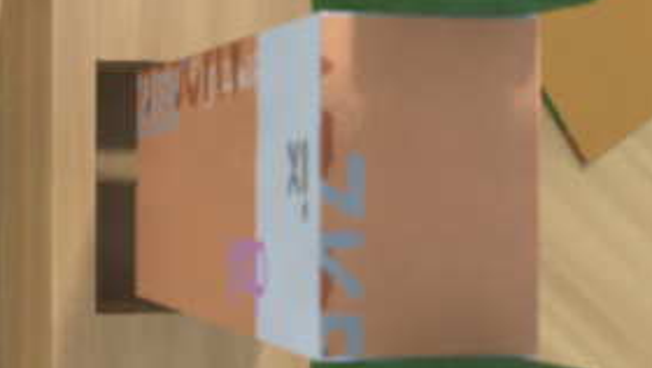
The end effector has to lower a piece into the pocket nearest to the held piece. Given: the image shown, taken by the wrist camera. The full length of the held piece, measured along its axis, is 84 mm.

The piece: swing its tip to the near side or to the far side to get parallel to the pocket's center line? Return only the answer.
near side
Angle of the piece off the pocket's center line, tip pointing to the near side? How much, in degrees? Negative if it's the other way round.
-6.1
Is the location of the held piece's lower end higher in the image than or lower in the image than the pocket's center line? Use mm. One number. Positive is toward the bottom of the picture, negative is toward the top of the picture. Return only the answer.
0
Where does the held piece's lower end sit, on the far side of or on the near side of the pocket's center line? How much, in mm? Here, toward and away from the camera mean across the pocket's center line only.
far side, 2 mm
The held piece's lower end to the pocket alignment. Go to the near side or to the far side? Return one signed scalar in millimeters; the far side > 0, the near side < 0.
-2
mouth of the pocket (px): (182, 187)
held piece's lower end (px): (209, 184)
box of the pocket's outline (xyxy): [95, 59, 266, 314]
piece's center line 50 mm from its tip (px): (317, 185)
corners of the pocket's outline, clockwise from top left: (95, 59), (266, 63), (266, 311), (95, 314)
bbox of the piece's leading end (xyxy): [136, 73, 280, 295]
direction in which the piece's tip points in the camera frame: [-0.20, 0.00, 0.98]
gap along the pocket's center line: 3 mm
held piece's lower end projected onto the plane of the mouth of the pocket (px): (201, 184)
